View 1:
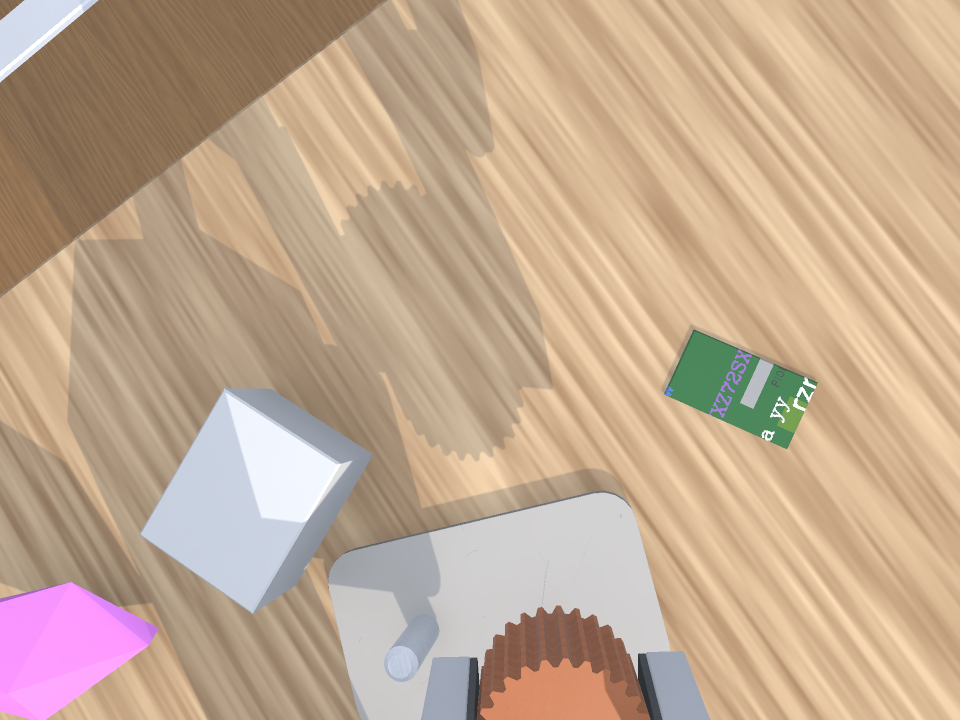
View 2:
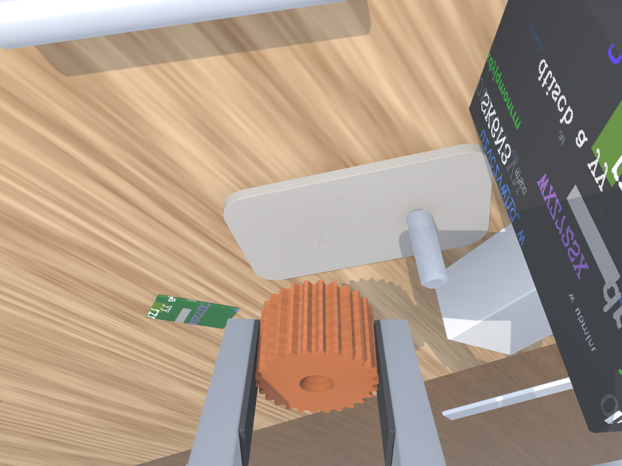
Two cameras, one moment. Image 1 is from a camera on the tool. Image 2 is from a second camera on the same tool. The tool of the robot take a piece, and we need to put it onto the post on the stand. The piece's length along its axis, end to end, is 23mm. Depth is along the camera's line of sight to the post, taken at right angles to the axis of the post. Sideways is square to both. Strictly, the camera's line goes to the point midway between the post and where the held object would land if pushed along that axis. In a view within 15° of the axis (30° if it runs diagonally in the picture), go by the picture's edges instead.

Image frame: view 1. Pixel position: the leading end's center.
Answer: (557, 679)
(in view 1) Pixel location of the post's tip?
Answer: (399, 666)
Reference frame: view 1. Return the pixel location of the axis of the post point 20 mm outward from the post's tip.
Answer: (376, 700)
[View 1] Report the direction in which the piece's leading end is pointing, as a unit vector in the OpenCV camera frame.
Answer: [0.05, -0.09, 0.99]
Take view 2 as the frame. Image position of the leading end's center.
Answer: (317, 315)
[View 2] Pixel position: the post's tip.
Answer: (435, 284)
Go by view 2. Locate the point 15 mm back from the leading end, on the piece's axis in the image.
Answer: (317, 358)
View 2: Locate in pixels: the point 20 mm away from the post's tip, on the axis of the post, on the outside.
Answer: (449, 341)
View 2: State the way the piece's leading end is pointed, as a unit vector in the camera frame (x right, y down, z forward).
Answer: [0.01, -0.71, 0.70]
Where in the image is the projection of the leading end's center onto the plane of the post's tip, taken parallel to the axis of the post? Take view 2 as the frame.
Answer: (315, 293)
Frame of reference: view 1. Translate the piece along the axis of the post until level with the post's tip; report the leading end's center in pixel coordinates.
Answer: (558, 666)
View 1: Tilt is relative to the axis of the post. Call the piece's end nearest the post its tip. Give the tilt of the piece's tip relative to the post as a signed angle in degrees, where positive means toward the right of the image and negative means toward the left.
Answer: -8°
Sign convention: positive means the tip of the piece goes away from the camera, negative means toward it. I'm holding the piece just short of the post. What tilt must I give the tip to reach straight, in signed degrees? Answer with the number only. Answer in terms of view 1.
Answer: 5
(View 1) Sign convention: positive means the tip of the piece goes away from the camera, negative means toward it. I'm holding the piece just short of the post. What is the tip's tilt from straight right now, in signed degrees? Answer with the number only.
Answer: -5
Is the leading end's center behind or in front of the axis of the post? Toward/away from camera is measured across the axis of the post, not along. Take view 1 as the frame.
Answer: in front
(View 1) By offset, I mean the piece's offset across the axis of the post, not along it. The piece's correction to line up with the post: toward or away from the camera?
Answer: Away
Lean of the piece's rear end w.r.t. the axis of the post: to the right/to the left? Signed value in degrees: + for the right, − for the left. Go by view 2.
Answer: -4
